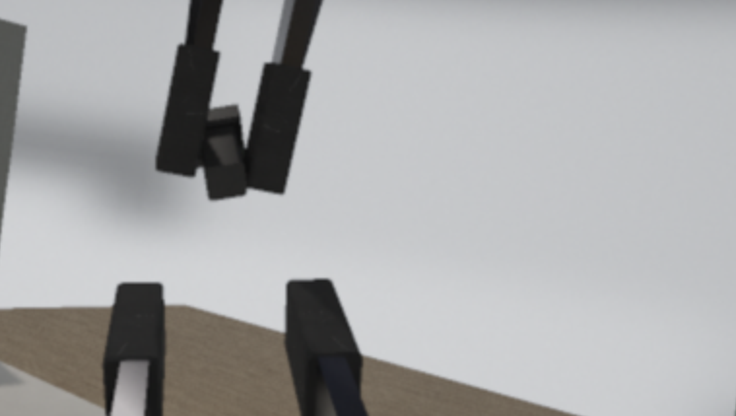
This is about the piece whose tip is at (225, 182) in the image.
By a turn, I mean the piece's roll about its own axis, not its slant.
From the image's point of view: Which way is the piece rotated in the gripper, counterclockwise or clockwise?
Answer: Counterclockwise
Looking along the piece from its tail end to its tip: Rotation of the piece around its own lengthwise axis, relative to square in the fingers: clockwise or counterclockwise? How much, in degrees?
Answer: Clockwise, 20°
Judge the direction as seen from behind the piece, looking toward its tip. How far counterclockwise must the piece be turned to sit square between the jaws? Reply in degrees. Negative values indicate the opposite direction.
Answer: 20
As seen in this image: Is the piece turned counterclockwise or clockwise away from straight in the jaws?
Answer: Counterclockwise
